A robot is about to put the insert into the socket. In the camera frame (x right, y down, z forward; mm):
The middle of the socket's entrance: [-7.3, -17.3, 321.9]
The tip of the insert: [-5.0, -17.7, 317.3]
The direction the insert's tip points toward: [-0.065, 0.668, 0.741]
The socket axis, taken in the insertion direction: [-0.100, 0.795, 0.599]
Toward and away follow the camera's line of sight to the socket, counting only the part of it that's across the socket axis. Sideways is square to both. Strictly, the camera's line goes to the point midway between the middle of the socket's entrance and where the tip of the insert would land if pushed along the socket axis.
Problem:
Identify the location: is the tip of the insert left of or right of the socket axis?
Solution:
Right
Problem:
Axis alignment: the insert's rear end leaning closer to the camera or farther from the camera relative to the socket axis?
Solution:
Closer
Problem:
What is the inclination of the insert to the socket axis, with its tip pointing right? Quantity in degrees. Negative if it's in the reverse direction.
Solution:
+1
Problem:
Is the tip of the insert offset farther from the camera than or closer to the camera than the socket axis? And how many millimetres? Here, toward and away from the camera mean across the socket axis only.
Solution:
3.3 mm closer
